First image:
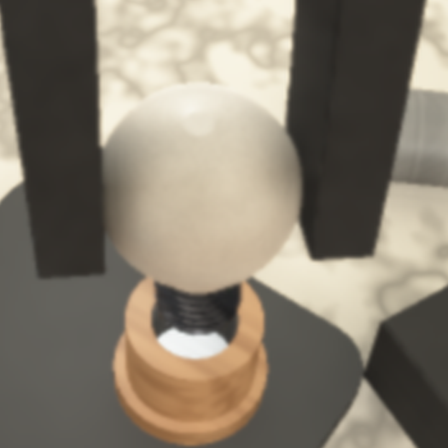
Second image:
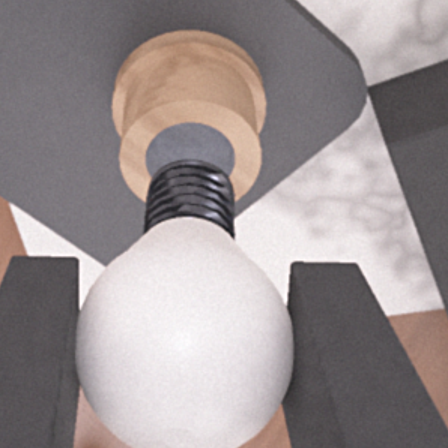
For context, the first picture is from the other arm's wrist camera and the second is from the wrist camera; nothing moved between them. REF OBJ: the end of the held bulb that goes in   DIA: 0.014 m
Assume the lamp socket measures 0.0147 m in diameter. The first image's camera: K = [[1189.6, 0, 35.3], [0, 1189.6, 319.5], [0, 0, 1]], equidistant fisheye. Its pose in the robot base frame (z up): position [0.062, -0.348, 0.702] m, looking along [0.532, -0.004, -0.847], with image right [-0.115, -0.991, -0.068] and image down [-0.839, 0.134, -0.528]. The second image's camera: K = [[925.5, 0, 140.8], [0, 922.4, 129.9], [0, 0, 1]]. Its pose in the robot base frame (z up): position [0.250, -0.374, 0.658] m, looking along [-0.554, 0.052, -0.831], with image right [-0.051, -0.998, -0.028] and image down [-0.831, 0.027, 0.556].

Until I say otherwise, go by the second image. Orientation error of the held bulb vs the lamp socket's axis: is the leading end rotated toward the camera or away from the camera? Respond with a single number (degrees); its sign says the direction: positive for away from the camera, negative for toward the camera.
-3

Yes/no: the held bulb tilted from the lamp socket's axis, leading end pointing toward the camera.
yes

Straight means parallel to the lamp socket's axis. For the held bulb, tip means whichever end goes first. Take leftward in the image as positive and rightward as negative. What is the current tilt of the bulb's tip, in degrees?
-3°

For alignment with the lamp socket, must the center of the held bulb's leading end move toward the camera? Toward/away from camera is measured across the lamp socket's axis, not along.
yes

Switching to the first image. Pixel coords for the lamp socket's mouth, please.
[194, 319]

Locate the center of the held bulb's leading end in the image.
[197, 299]

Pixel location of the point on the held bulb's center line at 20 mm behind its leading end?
[198, 230]

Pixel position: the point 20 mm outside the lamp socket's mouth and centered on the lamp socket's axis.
[200, 249]

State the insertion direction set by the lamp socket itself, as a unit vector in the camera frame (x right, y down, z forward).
[0.07, 0.53, 0.85]

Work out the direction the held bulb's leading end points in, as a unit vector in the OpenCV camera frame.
[0.11, 0.48, 0.87]

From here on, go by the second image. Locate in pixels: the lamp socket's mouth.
[190, 159]

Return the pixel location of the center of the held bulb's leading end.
[191, 191]

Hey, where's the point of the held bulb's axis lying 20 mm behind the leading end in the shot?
[186, 283]

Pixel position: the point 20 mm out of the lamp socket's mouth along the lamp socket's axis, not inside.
[192, 240]

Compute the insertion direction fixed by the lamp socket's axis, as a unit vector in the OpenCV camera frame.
[0.03, -0.56, 0.83]

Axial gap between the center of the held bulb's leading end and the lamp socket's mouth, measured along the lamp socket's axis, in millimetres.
7 mm

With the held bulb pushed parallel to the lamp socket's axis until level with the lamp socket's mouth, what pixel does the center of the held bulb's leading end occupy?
[190, 164]

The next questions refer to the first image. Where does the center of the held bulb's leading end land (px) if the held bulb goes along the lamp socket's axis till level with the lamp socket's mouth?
[195, 323]

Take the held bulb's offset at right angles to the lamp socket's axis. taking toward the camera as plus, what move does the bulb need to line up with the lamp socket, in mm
-1 mm

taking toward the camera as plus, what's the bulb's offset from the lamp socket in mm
+1 mm

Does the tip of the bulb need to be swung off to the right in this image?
No.

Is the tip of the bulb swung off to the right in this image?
Yes.
